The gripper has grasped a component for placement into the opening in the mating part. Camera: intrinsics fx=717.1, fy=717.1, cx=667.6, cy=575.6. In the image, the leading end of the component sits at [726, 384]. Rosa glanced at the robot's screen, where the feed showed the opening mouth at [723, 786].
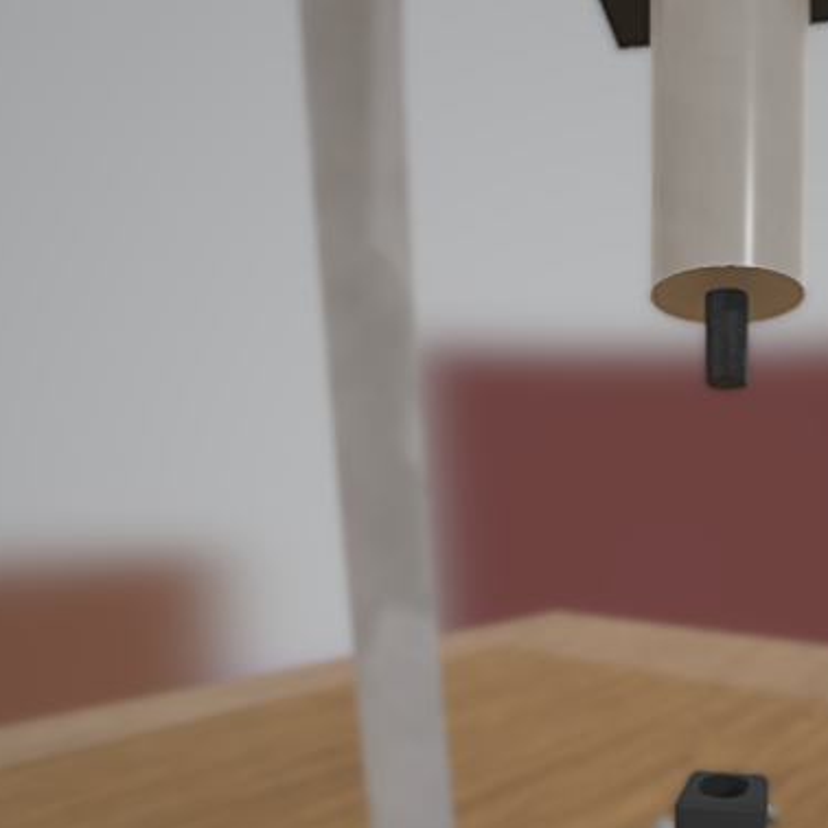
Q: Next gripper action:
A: It's lined up and straight, so push it straight in.
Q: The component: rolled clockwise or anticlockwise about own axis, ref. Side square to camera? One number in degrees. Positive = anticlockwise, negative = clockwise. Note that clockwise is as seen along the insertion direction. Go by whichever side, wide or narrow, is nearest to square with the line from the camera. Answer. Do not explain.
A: -7
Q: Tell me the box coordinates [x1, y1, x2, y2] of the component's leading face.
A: [704, 377, 748, 391]
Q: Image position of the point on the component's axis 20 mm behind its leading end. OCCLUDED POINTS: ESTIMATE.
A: [728, 86]
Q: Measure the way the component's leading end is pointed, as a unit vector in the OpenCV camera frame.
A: [0.00, 1.00, 0.04]
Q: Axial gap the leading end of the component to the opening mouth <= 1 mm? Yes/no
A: No
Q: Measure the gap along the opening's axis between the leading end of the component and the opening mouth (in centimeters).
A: 2.81 cm
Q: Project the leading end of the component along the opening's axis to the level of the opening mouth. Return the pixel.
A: [723, 786]
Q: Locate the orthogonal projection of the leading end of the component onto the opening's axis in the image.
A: [726, 384]
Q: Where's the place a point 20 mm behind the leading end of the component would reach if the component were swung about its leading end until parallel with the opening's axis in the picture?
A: [728, 86]
